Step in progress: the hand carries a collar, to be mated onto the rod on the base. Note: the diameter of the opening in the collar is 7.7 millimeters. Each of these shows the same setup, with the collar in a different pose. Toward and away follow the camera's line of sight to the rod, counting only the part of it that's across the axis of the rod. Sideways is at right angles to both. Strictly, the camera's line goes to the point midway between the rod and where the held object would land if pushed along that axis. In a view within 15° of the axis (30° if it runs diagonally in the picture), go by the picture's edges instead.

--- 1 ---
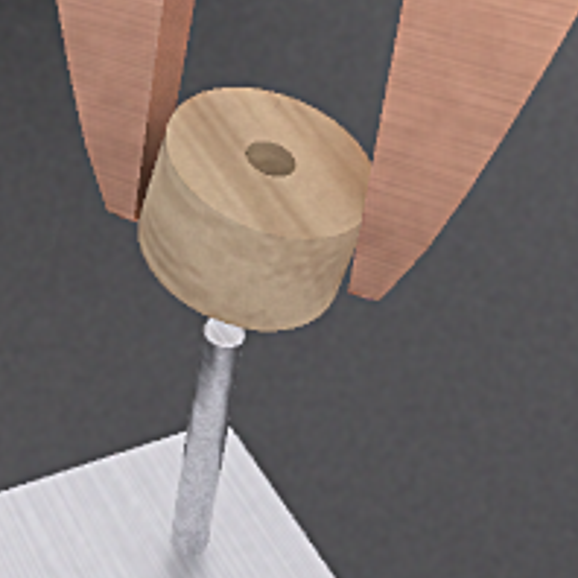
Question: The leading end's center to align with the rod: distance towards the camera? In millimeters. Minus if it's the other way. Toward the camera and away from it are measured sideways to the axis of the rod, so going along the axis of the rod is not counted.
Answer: -0.3
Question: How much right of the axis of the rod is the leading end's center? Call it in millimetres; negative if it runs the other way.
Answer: 0.0
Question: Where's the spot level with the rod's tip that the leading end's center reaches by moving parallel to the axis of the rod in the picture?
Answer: (223, 330)

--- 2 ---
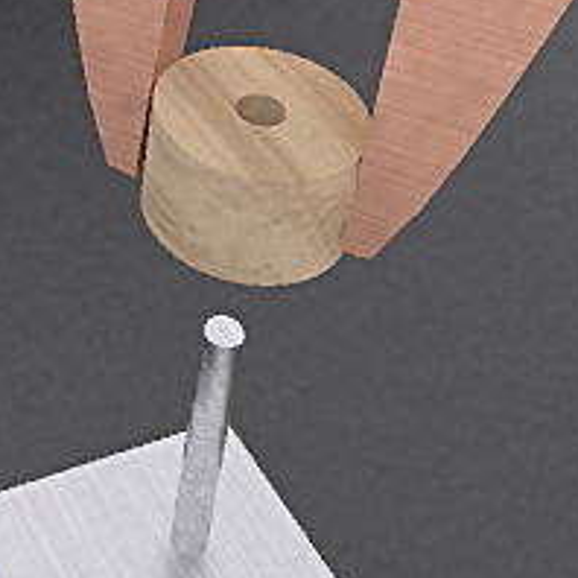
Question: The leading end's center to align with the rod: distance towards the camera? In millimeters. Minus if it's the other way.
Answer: 0.0
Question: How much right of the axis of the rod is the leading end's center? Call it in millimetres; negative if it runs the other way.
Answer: 0.0
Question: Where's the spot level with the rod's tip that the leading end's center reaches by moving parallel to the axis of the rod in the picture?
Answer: (224, 329)

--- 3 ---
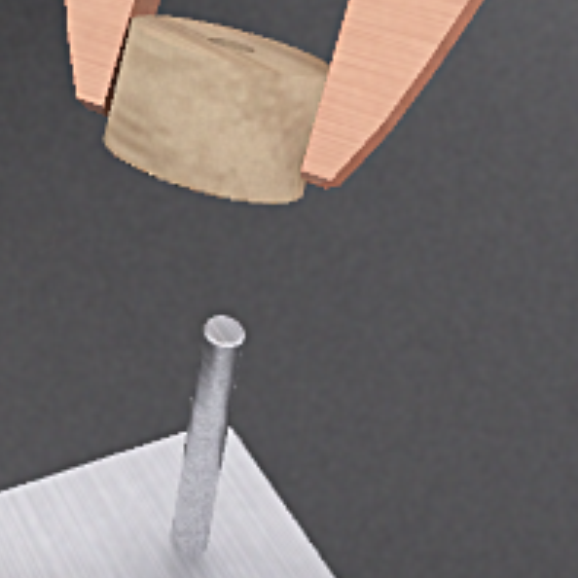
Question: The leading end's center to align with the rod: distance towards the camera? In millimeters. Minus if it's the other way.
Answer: 5.4
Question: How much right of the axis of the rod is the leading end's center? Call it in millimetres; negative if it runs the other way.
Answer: -7.5
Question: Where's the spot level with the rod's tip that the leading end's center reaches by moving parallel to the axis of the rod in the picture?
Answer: (182, 296)

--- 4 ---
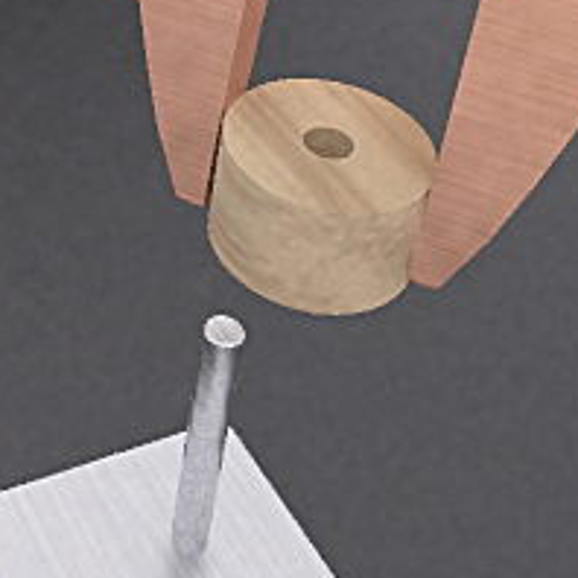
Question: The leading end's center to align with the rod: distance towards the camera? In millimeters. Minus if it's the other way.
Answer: 5.6
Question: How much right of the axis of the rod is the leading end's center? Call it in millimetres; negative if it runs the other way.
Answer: 10.6
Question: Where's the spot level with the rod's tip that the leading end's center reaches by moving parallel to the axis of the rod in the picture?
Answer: (292, 321)

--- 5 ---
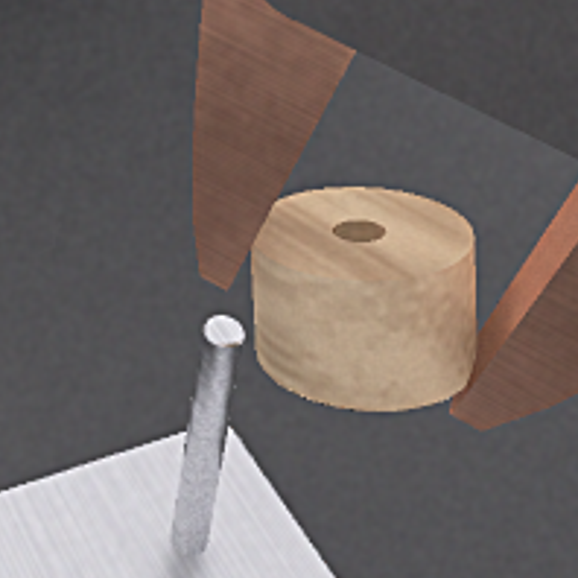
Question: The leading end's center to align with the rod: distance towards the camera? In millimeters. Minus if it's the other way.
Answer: -8.7
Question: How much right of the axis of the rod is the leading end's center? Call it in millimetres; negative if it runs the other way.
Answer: 21.6
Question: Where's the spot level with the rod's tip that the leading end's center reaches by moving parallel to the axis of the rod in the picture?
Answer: (351, 407)

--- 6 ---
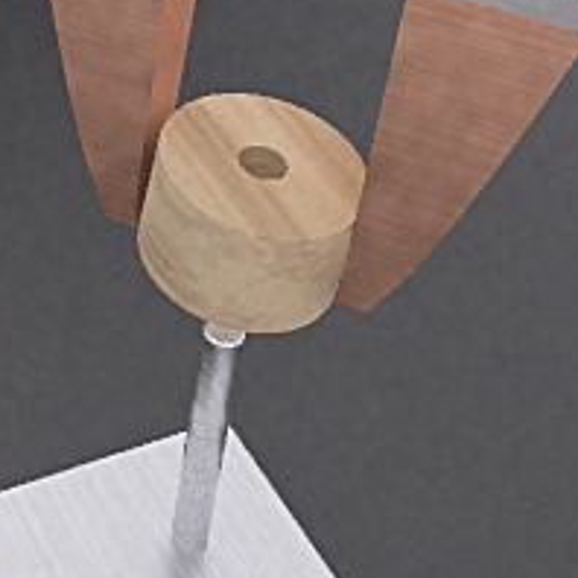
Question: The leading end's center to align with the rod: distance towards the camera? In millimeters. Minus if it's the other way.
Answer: 1.2
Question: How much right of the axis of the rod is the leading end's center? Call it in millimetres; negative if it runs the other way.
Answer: 0.0
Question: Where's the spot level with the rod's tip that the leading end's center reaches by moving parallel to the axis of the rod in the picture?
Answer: (225, 324)
